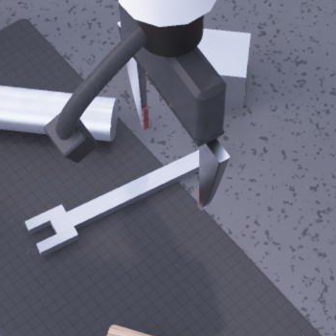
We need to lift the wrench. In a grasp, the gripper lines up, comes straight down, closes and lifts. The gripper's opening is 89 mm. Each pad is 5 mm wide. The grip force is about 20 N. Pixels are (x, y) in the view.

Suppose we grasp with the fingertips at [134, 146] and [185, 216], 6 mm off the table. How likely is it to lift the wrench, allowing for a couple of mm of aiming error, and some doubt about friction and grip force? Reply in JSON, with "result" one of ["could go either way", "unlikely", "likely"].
{"result": "likely"}
